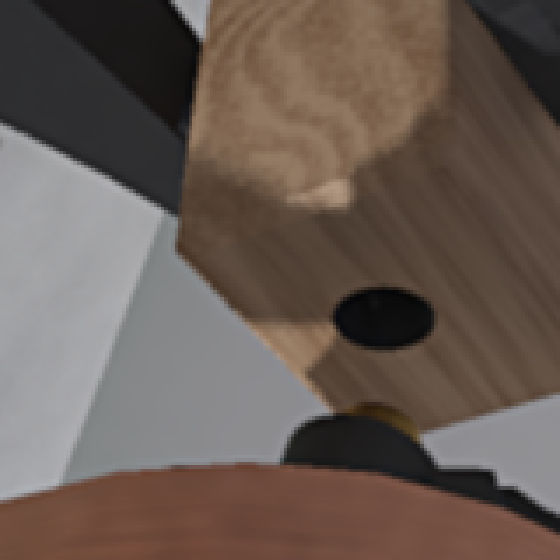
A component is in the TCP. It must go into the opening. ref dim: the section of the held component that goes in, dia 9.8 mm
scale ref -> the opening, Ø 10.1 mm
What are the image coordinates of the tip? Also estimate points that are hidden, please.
[380, 432]
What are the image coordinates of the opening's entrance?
[383, 319]
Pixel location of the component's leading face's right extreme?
[420, 441]
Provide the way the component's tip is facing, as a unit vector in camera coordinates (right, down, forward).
[0.27, -0.62, 0.74]
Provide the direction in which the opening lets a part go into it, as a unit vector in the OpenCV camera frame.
[0.01, -0.76, 0.65]
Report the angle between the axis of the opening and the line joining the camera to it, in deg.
51°
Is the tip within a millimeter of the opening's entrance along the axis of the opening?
no
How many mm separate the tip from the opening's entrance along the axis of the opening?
11 mm
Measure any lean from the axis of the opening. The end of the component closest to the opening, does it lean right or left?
It leans right.
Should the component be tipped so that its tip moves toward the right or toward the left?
Its tip should move toward the left.
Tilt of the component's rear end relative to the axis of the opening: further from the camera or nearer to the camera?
nearer
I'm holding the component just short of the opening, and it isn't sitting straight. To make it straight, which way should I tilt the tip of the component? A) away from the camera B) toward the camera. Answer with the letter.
B
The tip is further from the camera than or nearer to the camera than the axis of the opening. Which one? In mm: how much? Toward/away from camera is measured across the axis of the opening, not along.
further, 4 mm
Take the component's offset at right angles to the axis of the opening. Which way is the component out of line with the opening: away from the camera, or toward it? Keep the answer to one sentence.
It is out of line away from the camera.
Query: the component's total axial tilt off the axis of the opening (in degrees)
18°
